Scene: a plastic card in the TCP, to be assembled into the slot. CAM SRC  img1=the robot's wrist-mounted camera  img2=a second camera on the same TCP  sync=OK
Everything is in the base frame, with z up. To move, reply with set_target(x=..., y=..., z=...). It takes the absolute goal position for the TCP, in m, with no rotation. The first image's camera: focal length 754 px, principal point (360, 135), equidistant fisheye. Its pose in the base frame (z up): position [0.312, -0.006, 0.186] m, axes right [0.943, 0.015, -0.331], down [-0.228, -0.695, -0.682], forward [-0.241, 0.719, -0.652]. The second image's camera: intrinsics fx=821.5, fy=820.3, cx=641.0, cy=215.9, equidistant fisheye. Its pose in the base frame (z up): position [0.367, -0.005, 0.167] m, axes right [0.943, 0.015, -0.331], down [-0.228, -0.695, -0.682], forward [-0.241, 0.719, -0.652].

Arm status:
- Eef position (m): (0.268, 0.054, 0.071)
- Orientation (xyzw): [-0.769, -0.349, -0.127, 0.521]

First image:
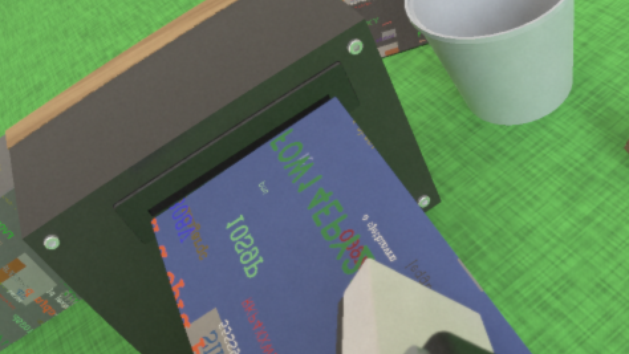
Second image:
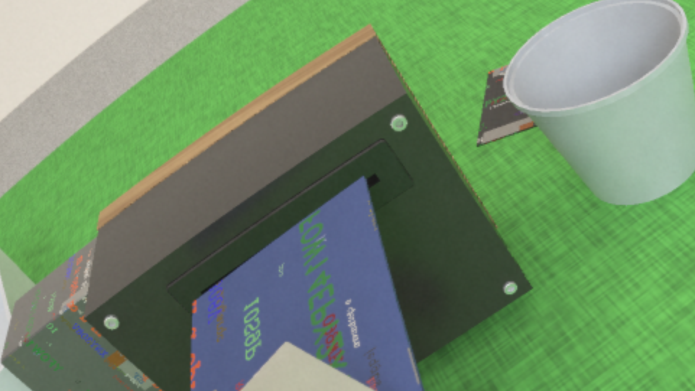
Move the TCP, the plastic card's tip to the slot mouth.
set_target(x=0.262, y=0.064, z=0.064)
